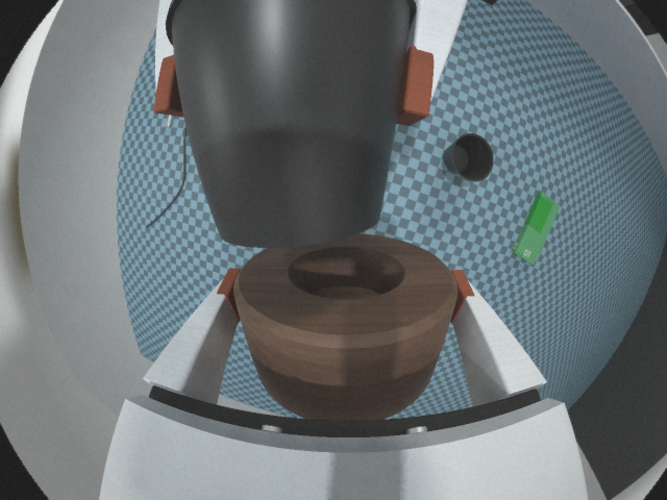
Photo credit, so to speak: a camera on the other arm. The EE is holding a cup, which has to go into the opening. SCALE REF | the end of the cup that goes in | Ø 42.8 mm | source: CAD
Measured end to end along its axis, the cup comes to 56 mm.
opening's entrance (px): (346, 267)
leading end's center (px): (298, 218)
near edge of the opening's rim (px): (352, 299)
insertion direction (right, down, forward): [-0.01, 0.92, 0.38]
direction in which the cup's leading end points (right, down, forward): [0.04, 0.92, 0.40]
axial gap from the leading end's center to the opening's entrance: 2.7 cm

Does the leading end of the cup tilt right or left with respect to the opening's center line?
right

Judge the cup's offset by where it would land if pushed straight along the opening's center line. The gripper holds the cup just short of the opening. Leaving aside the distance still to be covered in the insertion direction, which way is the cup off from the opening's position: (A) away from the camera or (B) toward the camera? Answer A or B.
B

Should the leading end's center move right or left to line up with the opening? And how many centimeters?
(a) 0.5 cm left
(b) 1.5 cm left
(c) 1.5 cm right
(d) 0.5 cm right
c

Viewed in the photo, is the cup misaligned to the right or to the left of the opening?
Left
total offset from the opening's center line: 2.9 cm
